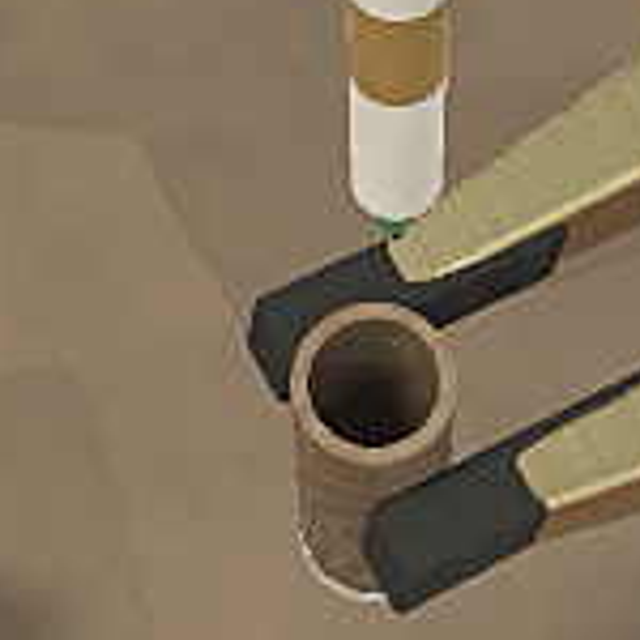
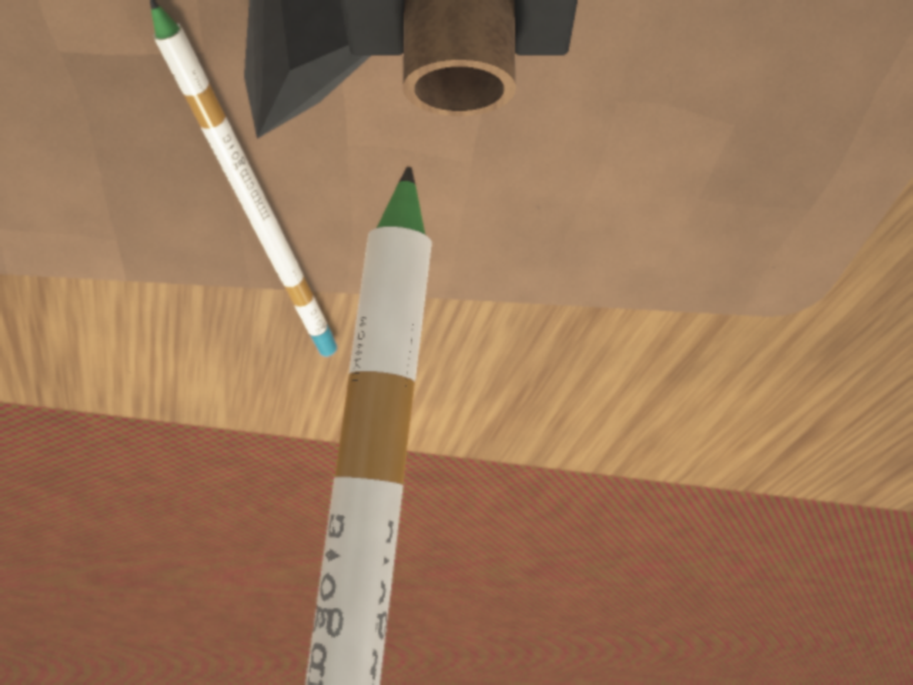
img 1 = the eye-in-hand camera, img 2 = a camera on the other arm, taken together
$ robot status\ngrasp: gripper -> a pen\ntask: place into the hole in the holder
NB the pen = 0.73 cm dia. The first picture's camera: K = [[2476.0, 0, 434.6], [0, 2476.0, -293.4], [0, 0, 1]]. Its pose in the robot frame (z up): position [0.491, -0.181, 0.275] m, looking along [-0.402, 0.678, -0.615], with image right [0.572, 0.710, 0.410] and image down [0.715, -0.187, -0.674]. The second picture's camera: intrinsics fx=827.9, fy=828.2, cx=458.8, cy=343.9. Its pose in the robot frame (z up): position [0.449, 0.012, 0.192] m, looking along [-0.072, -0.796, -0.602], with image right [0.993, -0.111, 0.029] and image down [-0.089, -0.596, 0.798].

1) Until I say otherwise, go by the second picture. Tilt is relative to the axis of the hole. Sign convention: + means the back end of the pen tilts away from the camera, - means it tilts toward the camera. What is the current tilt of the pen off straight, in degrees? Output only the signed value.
-3
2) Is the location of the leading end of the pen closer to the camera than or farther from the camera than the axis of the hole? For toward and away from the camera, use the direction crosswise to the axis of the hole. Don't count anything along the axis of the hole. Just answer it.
closer
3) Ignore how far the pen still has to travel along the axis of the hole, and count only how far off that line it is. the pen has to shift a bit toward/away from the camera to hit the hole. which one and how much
away, 5.2 mm
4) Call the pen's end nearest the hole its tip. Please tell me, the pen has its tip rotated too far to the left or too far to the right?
Too far to the right.
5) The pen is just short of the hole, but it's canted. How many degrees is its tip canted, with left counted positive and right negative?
-6°
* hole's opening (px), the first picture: (373, 381)
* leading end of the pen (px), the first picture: (396, 236)
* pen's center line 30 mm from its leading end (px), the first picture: (397, 30)
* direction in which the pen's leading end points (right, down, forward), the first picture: [-0.02, 0.67, 0.74]
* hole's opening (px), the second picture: (459, 89)
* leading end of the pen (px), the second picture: (409, 167)
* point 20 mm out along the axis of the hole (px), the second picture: (459, 241)
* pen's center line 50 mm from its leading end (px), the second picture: (351, 615)
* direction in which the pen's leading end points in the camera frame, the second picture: [0.10, -0.96, 0.25]
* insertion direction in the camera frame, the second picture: [0.00, -0.98, 0.20]
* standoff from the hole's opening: 12.8 mm
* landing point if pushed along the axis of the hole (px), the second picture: (410, 67)
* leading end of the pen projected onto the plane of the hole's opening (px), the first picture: (394, 295)
